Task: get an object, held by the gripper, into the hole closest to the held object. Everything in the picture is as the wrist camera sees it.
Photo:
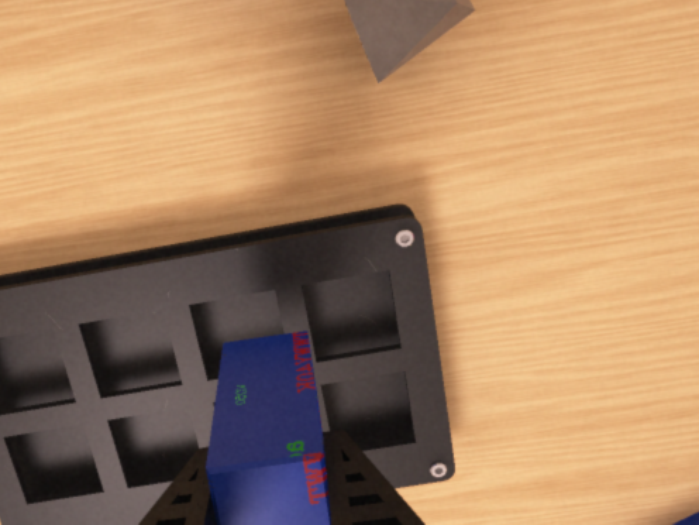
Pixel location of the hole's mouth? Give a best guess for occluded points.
(240, 336)

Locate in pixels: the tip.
(271, 373)

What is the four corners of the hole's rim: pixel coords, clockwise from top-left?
(188, 304), (275, 289), (291, 367), (207, 380)

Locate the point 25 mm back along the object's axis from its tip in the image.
(272, 430)

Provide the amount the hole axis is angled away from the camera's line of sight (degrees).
29

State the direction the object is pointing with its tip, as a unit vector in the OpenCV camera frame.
[-0.01, -0.23, 0.97]

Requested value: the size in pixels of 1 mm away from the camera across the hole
3.0

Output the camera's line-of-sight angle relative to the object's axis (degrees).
30

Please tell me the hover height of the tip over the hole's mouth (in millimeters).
23

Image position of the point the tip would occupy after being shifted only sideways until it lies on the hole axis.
(236, 379)

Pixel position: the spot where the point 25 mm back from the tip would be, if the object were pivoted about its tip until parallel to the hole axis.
(270, 434)

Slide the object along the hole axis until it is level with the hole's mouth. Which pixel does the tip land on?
(272, 330)

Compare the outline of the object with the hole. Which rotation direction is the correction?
Counterclockwise

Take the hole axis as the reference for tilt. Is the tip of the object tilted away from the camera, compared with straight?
Yes

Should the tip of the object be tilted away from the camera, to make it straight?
No

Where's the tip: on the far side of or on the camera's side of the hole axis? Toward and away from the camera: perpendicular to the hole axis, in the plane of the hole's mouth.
camera's side

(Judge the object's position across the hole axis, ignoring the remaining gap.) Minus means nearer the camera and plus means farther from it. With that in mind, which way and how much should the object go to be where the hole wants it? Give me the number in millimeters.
+2 mm
